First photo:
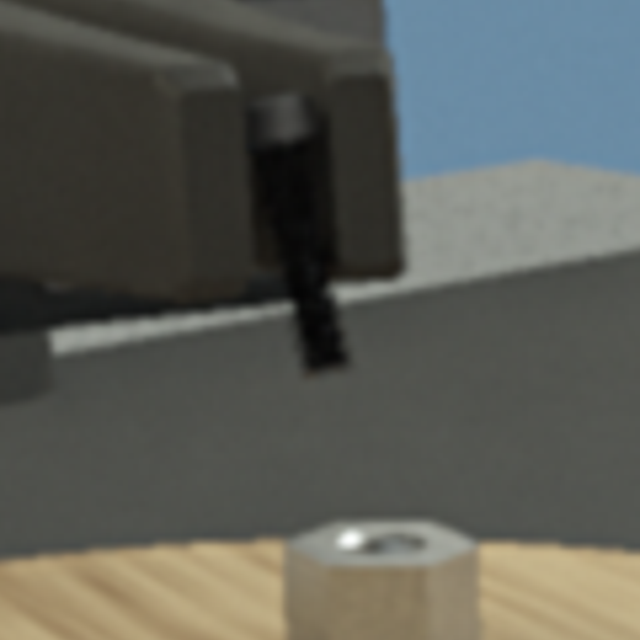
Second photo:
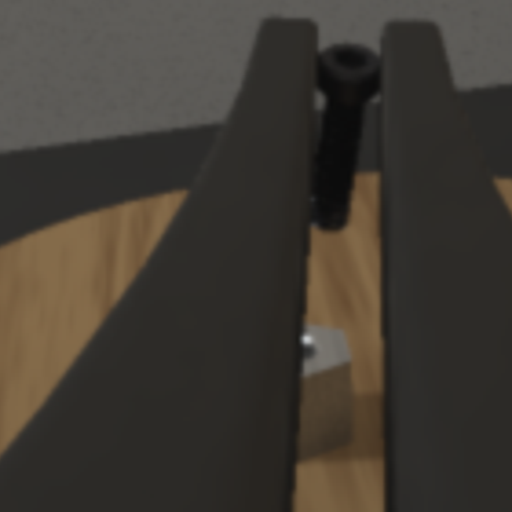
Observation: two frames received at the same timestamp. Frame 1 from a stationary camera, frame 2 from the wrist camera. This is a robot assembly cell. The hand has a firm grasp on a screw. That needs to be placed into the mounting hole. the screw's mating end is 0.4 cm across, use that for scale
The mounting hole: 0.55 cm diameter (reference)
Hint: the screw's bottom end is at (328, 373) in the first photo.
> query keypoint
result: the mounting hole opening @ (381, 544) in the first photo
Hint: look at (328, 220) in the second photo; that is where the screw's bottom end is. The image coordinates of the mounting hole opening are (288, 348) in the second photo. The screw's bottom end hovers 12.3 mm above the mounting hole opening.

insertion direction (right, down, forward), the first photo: [0.02, 0.99, 0.16]

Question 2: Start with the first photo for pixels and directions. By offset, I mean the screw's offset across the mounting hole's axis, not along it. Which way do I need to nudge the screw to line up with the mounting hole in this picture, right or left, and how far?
Right, 3.4 mm

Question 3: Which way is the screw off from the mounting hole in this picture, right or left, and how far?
Left, 3.4 mm
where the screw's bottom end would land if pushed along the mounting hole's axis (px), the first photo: (330, 553)

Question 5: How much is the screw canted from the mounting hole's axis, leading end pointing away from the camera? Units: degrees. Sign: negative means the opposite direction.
-14

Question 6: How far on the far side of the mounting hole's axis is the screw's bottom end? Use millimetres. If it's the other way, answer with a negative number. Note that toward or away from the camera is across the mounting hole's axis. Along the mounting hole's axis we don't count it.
-2.6
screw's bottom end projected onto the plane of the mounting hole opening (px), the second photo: (330, 342)

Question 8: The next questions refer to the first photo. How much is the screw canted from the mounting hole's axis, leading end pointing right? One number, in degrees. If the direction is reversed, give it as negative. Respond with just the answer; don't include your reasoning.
12
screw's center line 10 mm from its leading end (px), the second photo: (340, 134)
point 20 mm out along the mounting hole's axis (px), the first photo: (379, 251)
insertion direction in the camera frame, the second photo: [0.01, 0.99, 0.13]

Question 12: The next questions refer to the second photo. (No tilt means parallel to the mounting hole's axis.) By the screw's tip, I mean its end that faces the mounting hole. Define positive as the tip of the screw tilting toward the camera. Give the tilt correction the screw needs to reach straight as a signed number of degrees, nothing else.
17

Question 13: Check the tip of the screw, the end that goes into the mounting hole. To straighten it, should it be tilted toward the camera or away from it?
Toward the camera
